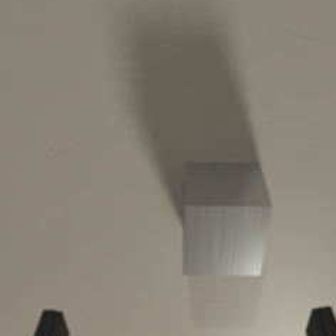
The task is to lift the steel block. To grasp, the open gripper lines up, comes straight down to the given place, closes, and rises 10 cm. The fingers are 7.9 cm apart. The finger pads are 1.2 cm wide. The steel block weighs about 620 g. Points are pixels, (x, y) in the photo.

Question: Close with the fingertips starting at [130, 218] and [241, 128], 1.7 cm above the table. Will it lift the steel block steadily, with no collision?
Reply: No
